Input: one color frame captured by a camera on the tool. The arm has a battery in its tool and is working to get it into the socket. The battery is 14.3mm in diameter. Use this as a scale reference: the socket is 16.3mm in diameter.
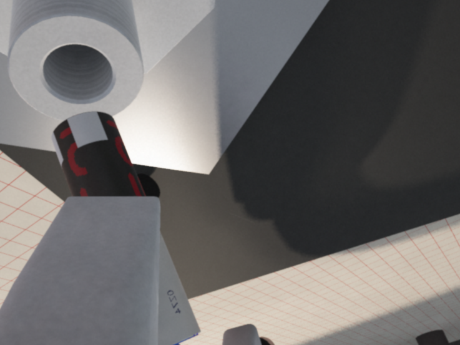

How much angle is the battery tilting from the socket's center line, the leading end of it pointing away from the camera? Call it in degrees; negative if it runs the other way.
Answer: -13.8
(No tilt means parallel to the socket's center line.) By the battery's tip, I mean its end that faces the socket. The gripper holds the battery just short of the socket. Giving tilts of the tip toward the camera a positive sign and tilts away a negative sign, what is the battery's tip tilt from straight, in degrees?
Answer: +13.8°
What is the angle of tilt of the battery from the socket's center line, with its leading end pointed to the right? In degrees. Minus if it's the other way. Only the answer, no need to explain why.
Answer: -15.7
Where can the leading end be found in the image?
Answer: (83, 129)
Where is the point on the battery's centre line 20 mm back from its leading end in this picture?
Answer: (114, 210)
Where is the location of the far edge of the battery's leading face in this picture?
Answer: (82, 146)
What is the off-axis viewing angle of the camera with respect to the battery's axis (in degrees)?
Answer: 60.2
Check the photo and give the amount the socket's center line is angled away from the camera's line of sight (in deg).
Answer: 38.5
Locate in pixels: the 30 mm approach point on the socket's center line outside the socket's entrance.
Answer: (83, 172)
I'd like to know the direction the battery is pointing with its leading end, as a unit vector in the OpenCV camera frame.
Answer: [-0.39, -0.89, 0.24]
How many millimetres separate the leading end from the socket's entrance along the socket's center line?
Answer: 17.3 mm
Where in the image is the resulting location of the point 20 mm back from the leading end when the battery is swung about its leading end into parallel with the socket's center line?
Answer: (87, 203)
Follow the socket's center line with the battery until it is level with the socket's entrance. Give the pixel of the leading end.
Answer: (80, 78)
